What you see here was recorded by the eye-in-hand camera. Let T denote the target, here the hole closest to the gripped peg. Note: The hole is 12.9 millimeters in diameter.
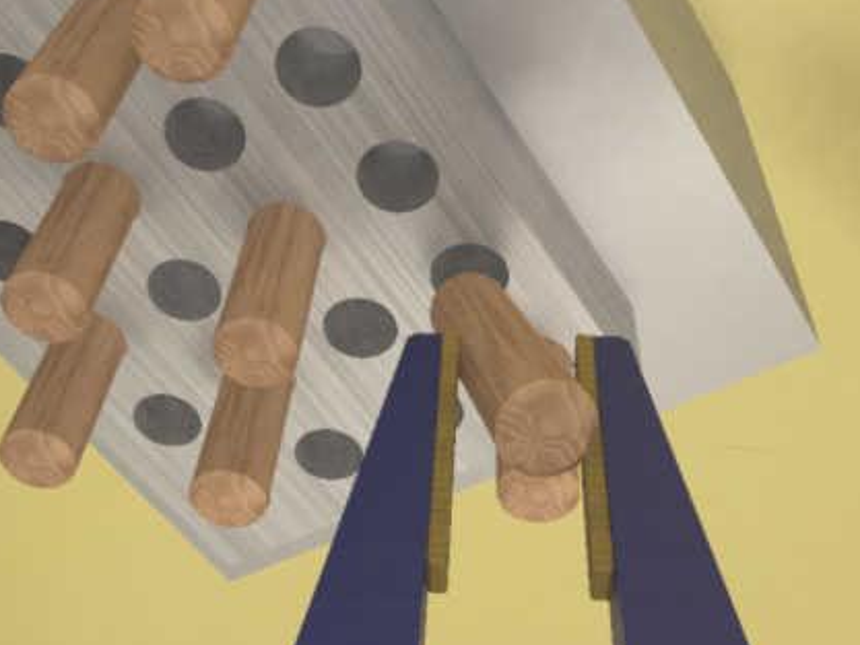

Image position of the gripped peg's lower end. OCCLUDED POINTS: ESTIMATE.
(467, 308)

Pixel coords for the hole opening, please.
(469, 276)

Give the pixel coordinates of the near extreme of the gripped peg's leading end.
(466, 279)

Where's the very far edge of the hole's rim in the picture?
(467, 308)

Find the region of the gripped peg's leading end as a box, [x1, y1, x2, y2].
[437, 279, 498, 338]

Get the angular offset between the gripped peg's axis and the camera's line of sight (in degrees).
20

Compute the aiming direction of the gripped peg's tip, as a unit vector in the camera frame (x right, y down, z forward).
[-0.09, -0.29, 0.95]

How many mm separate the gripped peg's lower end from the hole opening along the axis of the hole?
9.1 mm

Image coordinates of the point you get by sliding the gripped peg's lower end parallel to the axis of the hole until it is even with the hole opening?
(469, 275)

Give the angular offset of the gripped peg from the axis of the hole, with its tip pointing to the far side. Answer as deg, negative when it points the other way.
20

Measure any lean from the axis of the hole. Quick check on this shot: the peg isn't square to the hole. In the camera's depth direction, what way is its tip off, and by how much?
Away from the camera, 20°

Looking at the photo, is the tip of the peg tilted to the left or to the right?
To the left.

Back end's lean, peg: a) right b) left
a

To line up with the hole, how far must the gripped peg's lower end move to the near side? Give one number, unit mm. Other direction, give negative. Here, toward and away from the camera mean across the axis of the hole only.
-0.1
